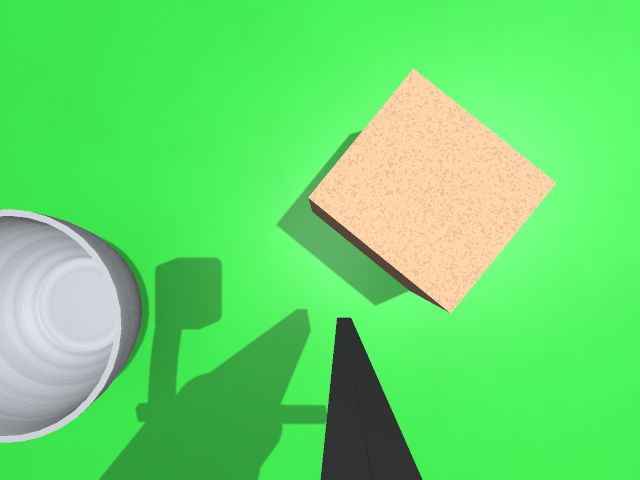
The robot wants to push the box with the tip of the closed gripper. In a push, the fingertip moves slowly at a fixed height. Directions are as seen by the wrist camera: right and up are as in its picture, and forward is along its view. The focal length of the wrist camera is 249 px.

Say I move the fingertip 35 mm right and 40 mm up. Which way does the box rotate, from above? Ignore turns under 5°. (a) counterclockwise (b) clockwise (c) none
a

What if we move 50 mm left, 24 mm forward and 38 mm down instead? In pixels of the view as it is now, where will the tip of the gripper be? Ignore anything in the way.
(246, 384)

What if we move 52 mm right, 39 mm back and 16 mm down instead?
(535, 431)

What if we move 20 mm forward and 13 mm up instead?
(339, 290)

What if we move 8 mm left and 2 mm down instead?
(325, 335)

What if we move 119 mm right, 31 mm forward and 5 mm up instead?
(546, 300)

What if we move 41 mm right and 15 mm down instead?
(435, 362)

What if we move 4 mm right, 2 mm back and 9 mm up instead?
(353, 311)

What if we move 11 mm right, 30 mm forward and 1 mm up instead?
(357, 307)
